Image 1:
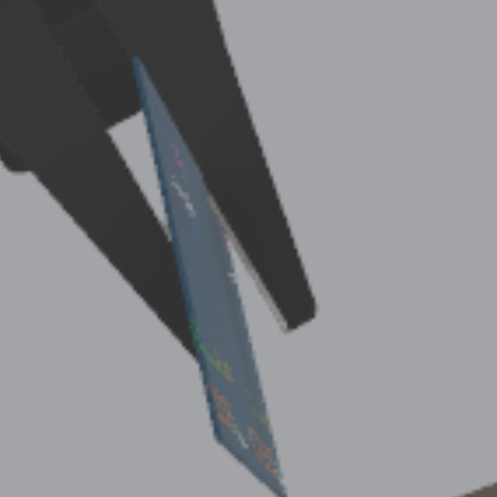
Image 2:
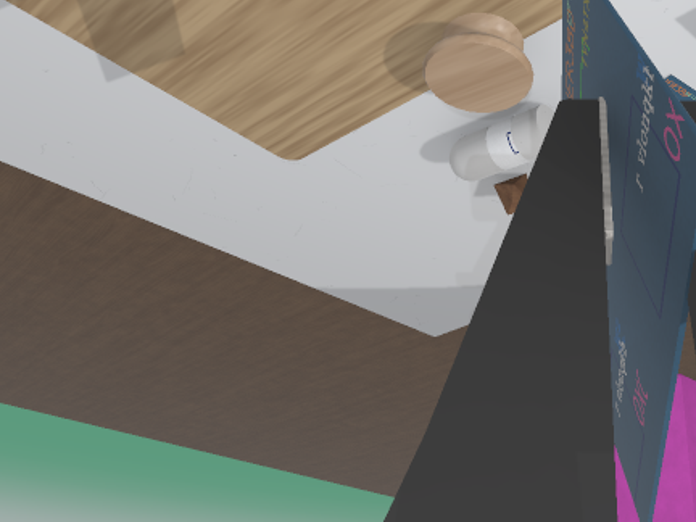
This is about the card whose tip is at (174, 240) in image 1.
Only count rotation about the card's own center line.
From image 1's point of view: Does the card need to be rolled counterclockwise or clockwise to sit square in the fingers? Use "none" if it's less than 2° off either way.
counterclockwise
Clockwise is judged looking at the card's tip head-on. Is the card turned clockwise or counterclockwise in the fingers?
clockwise
